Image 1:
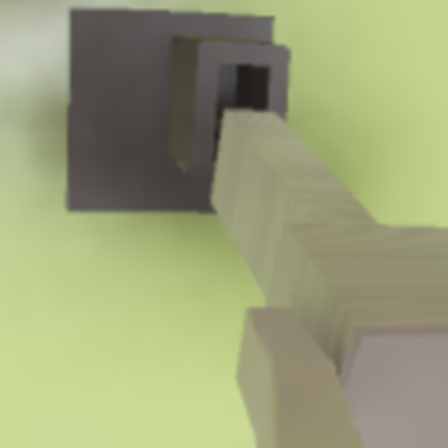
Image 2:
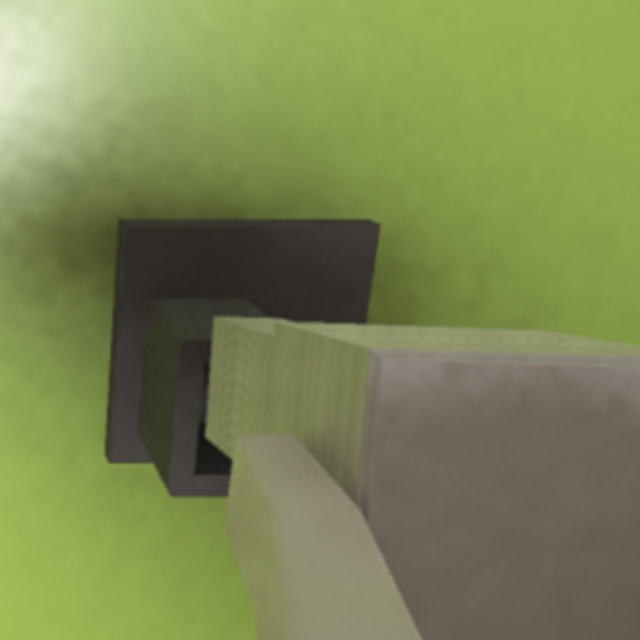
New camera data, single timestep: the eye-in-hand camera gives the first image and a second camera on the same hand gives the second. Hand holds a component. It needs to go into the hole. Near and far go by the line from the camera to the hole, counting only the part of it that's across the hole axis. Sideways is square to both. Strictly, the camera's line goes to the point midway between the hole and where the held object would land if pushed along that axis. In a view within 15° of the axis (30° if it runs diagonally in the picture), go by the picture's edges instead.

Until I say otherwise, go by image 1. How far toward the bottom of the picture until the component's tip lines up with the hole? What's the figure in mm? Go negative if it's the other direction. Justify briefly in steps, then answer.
Tip at [241, 155], hole at [242, 113]
Gap along the axis ≈ 2.4 mm
Pushed straight in, it lands at [238, 154]
Its miss has a component of 36.0 px toward the bottom of the picture
Scale that way ≈ 3.92 px/mm
Offset = 36.0 / 3.92 = 9.2 mm
Answer: -9.2
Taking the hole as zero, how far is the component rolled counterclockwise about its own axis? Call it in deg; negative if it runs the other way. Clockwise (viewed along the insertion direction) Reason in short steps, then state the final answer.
Across its tip, its midline runs from [220, 154] to [262, 156]
Matched to the hole, that would run from [220, 155] to [262, 156]
So it's rolled about 2° clockwise
Answer: -2
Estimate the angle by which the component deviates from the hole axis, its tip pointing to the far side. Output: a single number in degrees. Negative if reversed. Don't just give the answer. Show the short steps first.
Tip at [241, 155]
50 mm back along its center line: [313, 254]
If it were straight, that would be at [314, 208]
The difference has a component of 25.1 px to the far side
At about 4.53 px/mm, that's 25.1 / 4.53 = 5.5 mm
Its rear end leans asin(5.5 / 50) = 6° that way, so its tip points to the near side
Answer: -6
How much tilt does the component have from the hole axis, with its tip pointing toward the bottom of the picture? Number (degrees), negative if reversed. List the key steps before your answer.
Tip at [241, 155]
50 mm back along its center line: [313, 254]
If it were straight, that would be at [314, 208]
The difference has a component of 39.6 px toward the bottom of the picture
At about 5.14 px/mm, that's 39.6 / 5.14 = 7.7 mm
Its rear end leans asin(7.7 / 50) = 9° that way, so its tip points toward the top of the picture
Answer: -9
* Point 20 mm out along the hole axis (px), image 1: [267, 126]
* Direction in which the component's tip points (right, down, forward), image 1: [-0.05, -0.49, 0.87]
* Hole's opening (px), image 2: [231, 420]
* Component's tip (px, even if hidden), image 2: [240, 377]
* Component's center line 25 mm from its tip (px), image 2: [281, 398]
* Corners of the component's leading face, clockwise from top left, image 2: [217, 321], [272, 323], [263, 432], [209, 431]
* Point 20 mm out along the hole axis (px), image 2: [262, 459]
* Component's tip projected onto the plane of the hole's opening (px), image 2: [237, 373]
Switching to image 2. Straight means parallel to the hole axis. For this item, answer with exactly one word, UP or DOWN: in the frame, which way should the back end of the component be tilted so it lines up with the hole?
DOWN
